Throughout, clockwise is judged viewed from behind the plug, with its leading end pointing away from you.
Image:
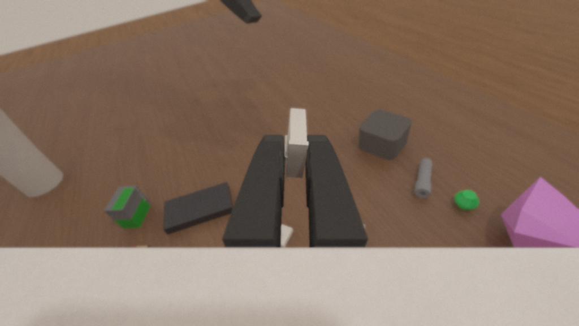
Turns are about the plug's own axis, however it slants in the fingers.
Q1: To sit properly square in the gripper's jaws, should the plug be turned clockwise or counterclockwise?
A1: counterclockwise
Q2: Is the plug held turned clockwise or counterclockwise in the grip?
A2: clockwise
